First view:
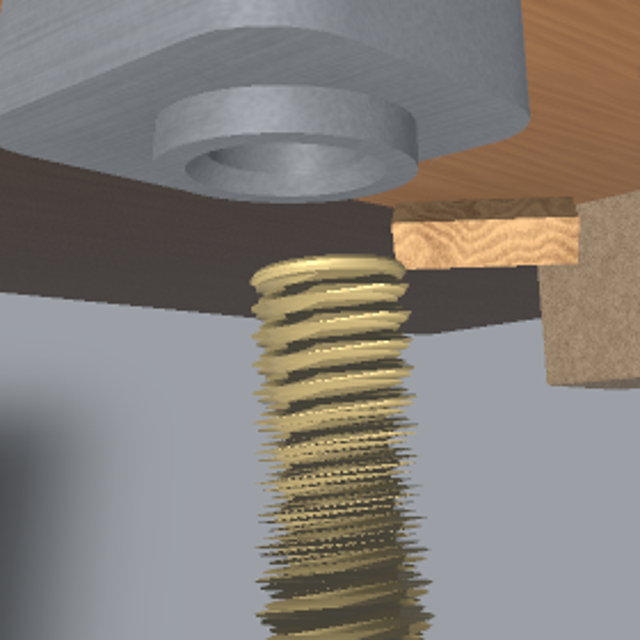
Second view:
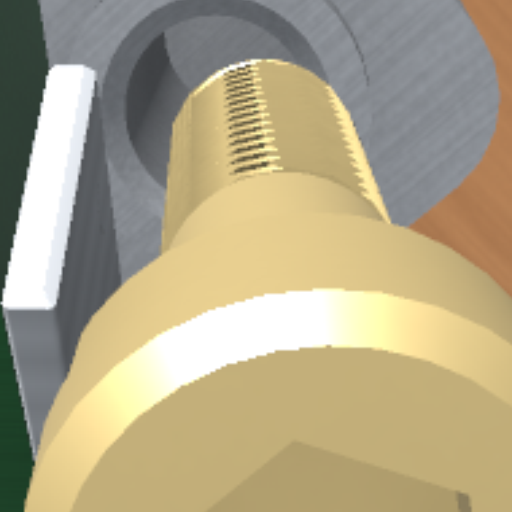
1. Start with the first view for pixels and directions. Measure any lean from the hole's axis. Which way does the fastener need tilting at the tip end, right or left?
Right

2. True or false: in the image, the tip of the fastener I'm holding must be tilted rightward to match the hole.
True

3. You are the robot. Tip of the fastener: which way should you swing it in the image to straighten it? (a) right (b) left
a

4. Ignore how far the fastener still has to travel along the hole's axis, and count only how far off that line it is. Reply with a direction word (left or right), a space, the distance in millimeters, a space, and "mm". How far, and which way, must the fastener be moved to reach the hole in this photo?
left 4.5 mm

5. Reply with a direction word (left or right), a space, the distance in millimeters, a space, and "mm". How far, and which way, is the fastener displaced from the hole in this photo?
right 4.5 mm

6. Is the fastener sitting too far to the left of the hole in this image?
No
